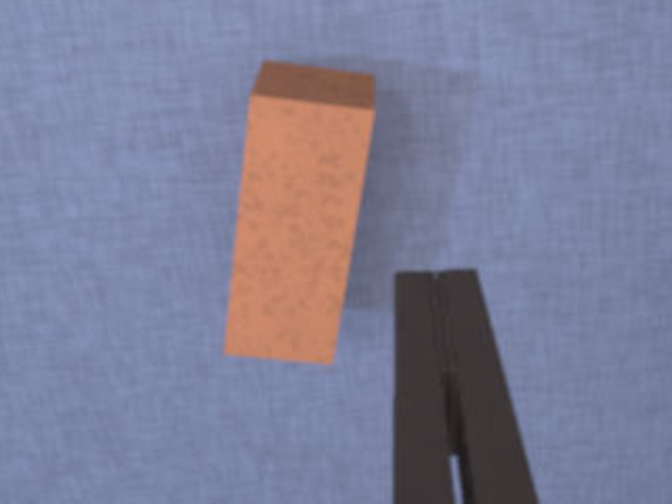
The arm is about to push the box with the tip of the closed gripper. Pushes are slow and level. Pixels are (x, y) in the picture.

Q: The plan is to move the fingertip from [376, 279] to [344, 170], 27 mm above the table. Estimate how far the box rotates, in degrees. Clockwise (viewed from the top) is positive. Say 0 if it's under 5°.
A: -13
